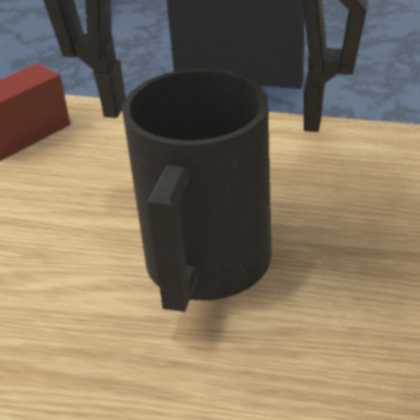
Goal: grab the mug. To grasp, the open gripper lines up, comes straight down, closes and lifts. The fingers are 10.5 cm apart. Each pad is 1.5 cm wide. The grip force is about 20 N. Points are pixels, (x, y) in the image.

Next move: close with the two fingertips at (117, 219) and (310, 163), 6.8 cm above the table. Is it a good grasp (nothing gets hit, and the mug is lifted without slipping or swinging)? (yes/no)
yes
